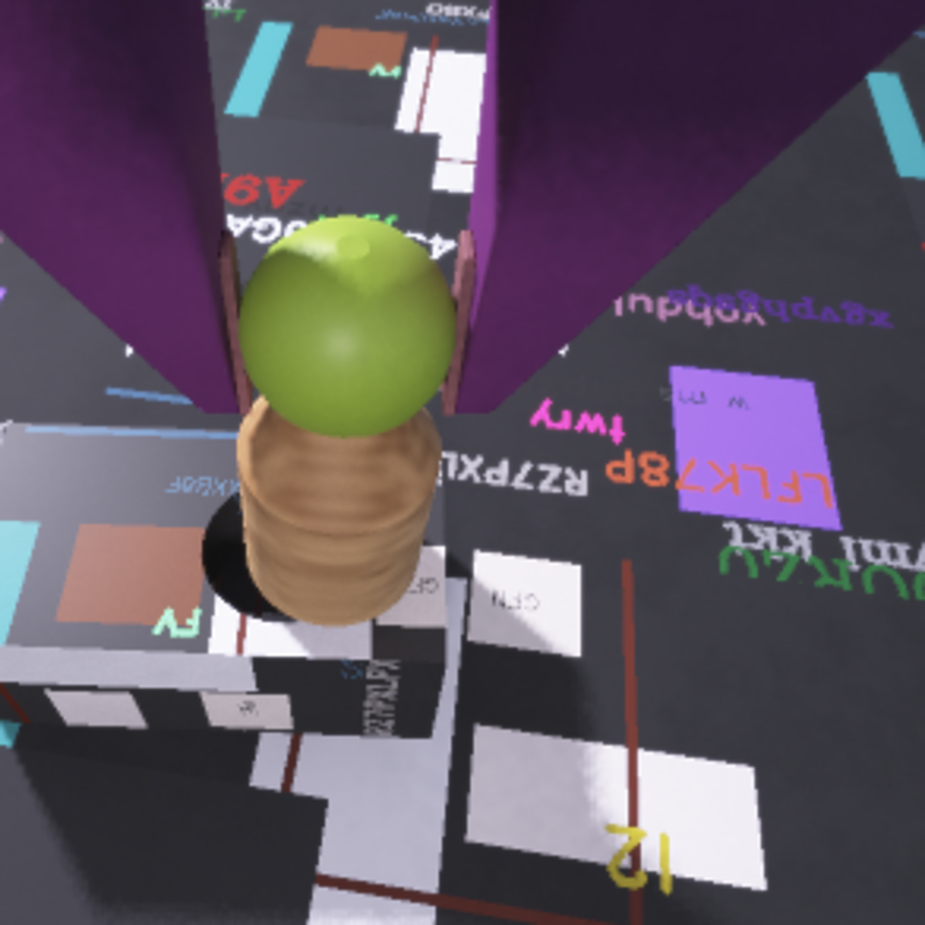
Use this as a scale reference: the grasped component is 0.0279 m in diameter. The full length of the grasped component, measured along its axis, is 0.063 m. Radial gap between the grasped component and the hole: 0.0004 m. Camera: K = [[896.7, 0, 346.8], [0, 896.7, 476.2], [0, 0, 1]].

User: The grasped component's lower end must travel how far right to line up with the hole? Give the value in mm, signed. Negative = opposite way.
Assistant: -7.4
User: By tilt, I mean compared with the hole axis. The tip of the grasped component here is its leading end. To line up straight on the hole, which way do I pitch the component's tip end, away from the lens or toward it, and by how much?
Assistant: Toward the lens, 2°
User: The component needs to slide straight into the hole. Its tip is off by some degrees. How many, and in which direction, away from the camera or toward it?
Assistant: 2 degrees, away from the camera.
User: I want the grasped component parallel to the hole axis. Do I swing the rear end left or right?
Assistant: Left
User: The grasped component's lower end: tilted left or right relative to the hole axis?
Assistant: Left
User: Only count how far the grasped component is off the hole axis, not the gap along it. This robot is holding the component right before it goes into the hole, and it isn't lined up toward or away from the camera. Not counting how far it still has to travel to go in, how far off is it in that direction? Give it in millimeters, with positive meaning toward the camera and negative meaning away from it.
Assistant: +2.9 mm
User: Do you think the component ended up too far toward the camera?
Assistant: Yes
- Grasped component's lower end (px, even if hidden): (333, 548)
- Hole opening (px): (287, 545)
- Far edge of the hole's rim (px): (284, 476)
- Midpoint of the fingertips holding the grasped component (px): (347, 401)
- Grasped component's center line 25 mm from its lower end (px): (338, 459)
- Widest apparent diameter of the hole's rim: 172 px
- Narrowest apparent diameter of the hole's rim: 146 px
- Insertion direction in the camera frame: [0.00, 0.59, 0.81]
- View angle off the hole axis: 32°
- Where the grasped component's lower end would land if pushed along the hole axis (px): (333, 557)
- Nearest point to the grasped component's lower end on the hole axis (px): (286, 536)
